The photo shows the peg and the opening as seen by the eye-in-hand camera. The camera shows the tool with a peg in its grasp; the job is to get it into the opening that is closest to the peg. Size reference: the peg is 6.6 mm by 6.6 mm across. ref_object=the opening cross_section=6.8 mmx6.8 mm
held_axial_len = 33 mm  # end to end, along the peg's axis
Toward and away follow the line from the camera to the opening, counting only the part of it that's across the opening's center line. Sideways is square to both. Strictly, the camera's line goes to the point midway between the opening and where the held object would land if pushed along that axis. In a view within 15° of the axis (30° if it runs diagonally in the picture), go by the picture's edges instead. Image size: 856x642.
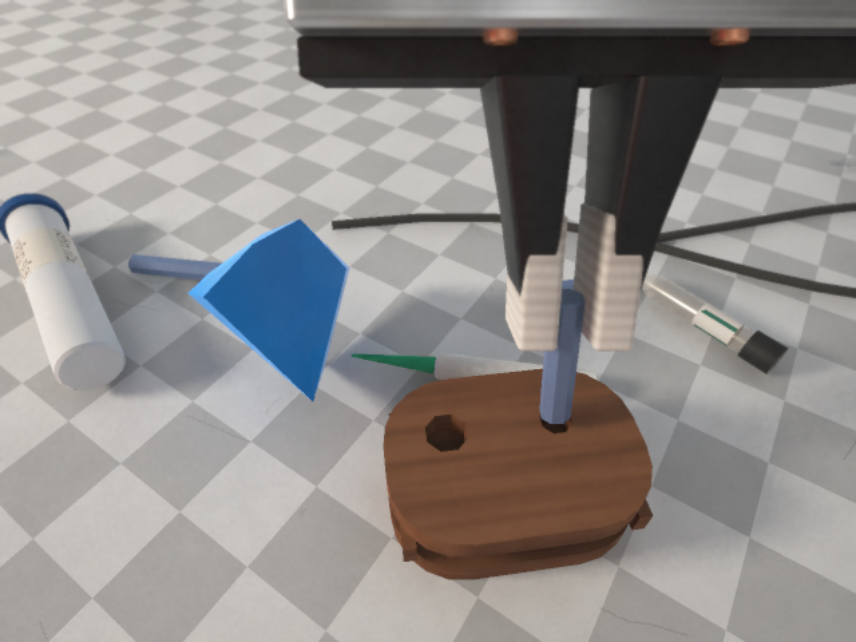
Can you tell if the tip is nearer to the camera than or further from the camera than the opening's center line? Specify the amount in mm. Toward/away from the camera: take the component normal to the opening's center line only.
0.3 mm nearer

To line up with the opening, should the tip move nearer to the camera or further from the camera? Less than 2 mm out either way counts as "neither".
neither

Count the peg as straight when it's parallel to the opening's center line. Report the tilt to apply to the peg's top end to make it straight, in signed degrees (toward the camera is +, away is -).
+9°

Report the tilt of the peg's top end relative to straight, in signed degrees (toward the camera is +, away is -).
-9°

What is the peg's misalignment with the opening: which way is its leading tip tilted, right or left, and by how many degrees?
Right, 8 degrees
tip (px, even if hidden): [554, 415]
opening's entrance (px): [555, 419]
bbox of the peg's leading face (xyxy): [542, 406, 567, 424]
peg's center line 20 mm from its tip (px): [561, 347]
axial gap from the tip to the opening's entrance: 1.9 mm
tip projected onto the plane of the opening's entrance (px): [553, 419]
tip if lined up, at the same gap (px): [557, 414]
